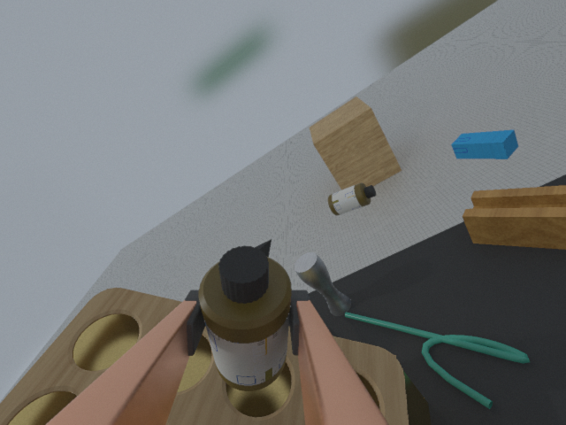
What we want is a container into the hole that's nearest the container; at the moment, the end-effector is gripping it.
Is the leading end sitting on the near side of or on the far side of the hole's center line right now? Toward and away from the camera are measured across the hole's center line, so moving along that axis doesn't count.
Far side
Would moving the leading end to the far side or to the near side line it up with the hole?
Near side
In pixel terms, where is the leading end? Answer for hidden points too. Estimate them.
(251, 354)
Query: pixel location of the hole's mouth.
(258, 378)
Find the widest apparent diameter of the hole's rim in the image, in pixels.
71 px
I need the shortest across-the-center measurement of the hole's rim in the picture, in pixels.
65 px
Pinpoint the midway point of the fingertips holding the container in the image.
(249, 303)
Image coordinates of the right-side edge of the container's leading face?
(282, 351)
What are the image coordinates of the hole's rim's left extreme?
(225, 382)
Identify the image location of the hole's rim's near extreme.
(261, 416)
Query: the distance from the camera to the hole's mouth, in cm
19.5 cm
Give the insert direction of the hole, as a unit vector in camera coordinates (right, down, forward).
[-0.03, 0.77, 0.64]
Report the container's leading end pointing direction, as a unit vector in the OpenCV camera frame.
[-0.03, 0.77, 0.64]
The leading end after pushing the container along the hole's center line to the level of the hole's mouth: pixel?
(253, 377)
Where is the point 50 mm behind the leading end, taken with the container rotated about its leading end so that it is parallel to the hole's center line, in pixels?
(247, 297)
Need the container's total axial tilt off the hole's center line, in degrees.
0.2°
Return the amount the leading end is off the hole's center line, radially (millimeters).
3 mm
